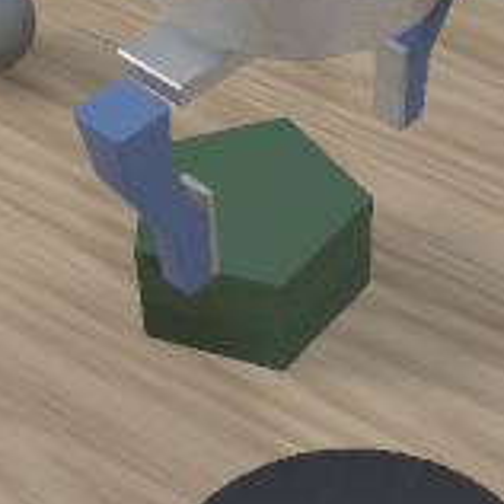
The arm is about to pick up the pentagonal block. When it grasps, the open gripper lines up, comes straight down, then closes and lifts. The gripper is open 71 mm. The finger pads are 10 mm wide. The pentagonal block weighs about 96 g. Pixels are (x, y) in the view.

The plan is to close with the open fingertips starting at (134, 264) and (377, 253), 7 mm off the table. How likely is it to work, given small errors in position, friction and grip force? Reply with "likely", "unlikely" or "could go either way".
likely
